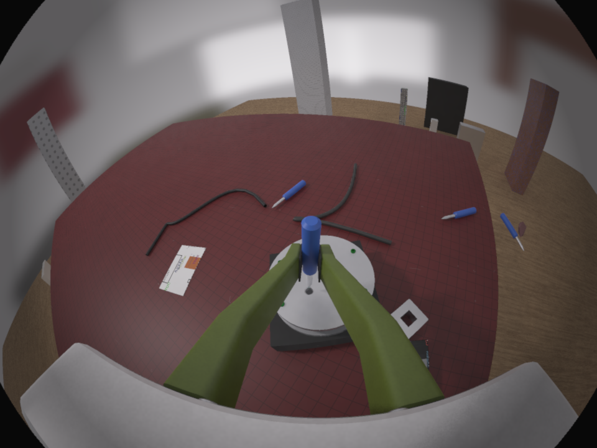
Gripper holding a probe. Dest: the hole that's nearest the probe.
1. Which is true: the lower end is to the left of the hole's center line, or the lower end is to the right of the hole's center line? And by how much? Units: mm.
Right, 0.9 mm

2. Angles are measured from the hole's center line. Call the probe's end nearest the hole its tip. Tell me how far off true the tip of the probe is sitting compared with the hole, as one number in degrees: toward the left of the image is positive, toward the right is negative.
6.3°

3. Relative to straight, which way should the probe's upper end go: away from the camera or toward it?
Its upper end should go away from the camera.

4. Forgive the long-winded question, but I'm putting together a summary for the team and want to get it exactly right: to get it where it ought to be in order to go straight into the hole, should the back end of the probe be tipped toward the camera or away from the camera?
Away
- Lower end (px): (309, 286)
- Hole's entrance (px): (309, 290)
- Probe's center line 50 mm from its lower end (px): (310, 254)
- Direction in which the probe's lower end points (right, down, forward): [0.02, 0.67, 0.75]
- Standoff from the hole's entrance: 8.7 mm
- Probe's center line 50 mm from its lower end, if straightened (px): (301, 252)
